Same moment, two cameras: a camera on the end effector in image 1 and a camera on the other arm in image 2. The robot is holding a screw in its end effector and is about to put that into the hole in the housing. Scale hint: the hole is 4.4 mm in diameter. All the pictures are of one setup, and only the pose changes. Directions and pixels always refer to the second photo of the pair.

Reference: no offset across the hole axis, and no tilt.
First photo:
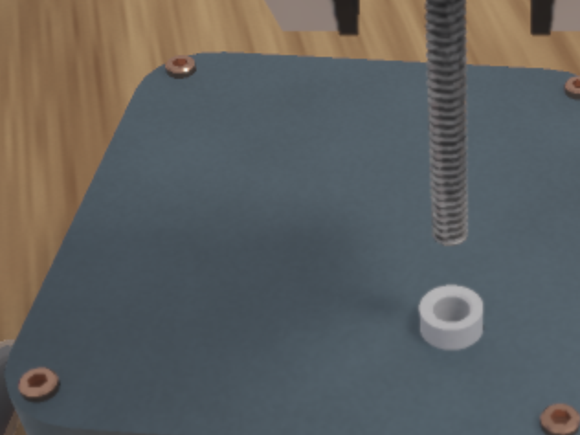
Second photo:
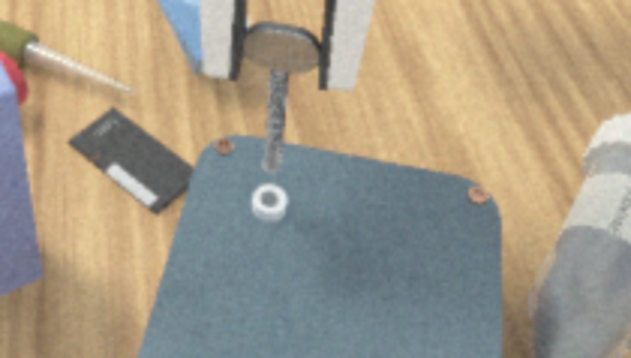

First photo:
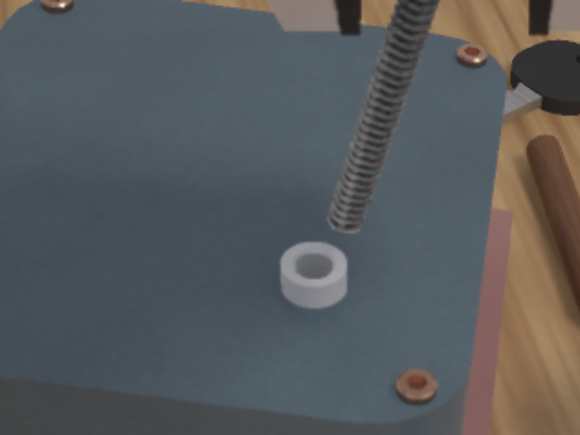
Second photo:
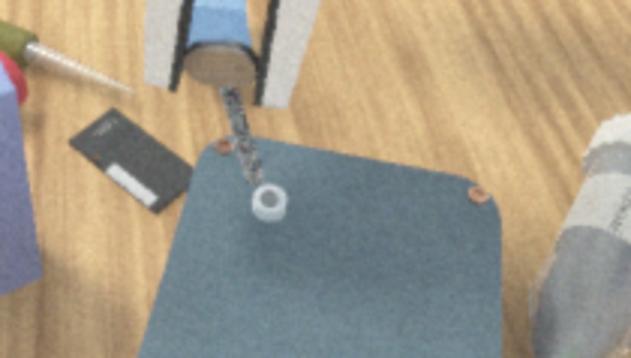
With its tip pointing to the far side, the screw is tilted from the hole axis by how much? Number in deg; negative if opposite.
-1

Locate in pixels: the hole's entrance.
(269, 198)

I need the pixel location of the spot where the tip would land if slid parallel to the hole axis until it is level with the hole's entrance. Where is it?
(255, 197)

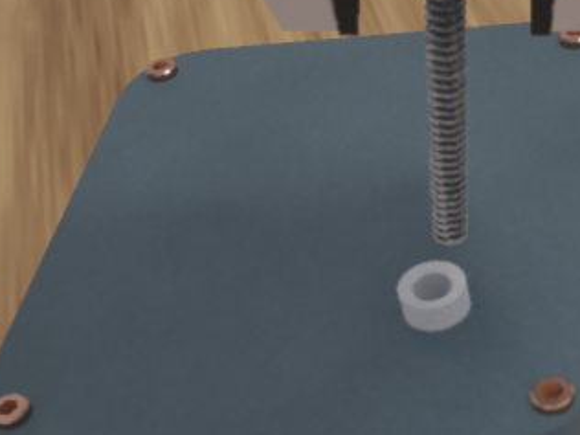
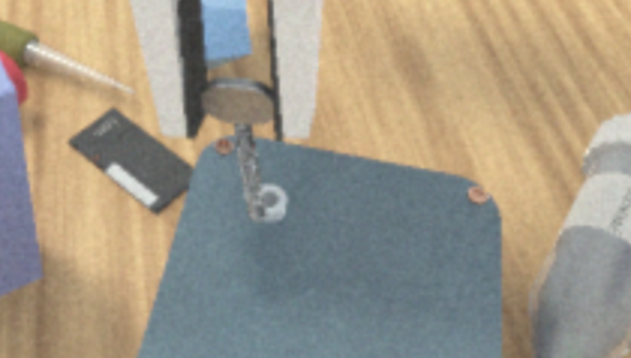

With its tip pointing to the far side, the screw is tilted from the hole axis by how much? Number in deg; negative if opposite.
0

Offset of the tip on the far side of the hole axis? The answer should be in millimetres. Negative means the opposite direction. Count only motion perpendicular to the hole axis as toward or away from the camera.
-5.9

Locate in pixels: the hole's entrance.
(269, 198)

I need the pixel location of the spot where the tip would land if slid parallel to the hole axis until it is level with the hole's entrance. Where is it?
(257, 219)
